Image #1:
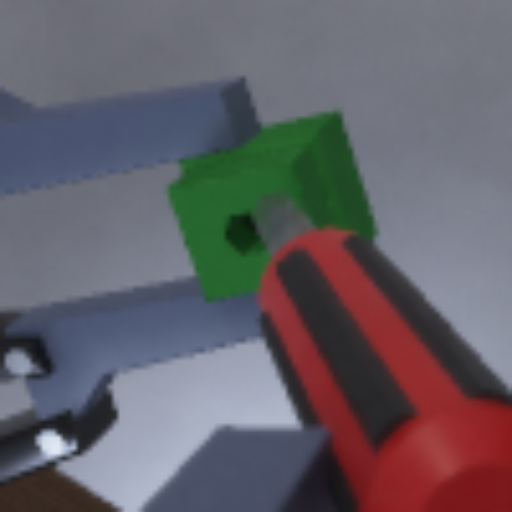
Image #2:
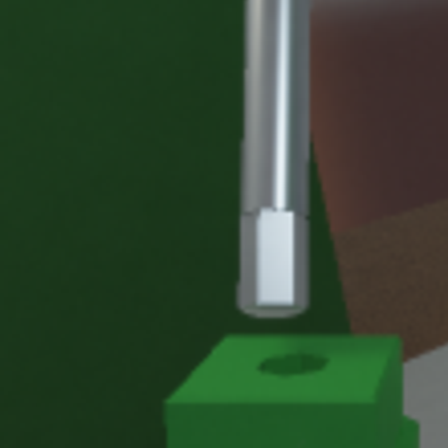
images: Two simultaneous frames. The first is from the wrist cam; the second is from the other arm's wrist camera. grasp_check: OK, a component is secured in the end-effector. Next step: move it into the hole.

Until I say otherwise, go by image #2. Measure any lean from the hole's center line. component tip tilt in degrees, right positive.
-4
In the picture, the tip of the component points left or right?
left
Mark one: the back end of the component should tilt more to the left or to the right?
left
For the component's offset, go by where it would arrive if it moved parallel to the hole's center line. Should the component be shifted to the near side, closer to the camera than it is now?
Yes
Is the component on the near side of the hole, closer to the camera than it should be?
No
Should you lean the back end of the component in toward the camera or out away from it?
toward
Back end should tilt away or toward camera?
toward
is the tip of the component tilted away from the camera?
no
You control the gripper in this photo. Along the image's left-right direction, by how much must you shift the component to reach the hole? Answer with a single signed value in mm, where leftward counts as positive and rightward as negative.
-1.8 mm
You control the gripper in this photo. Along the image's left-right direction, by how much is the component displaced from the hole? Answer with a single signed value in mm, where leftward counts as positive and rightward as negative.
+1.8 mm
